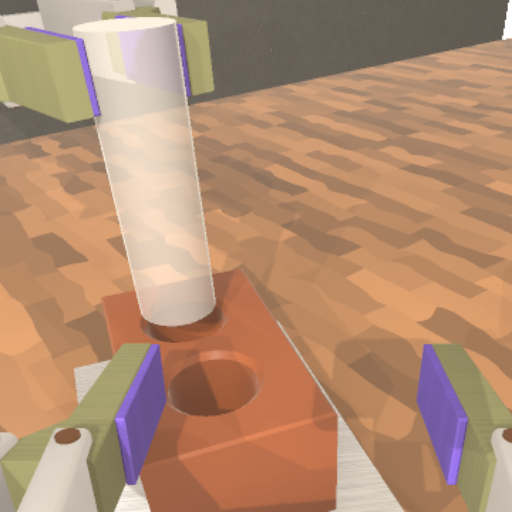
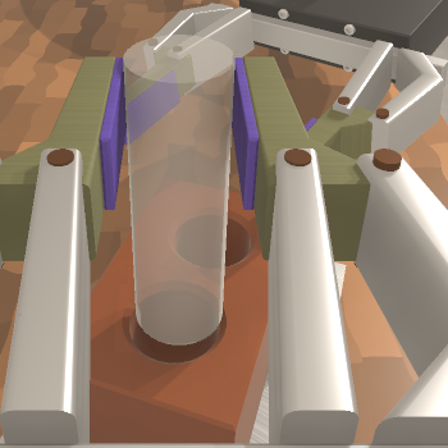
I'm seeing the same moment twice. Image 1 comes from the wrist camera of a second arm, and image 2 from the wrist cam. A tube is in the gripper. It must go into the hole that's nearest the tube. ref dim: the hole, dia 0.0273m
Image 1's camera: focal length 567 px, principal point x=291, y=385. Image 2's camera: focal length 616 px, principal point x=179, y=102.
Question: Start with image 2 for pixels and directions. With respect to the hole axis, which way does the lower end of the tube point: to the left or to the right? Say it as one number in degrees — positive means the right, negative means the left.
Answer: 0
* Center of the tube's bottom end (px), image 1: x=178, y=307
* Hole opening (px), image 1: x=185, y=316
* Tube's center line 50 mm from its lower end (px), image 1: x=150, y=159
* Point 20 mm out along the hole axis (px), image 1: x=175, y=264
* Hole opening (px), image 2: x=174, y=319
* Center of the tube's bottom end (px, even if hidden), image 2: x=179, y=311
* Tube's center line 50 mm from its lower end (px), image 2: x=179, y=174
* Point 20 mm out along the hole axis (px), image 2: x=174, y=270
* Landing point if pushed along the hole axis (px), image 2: x=179, y=320
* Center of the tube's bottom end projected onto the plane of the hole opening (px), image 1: x=180, y=317
